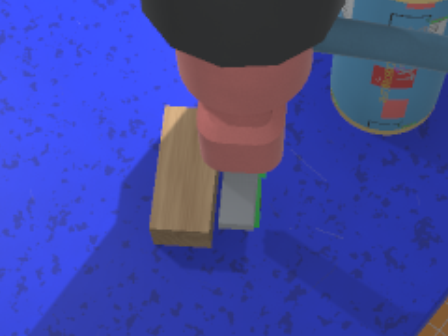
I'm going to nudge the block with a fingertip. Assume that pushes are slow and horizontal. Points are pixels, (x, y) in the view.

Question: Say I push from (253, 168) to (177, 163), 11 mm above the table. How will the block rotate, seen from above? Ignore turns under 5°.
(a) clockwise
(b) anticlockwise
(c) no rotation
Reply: b
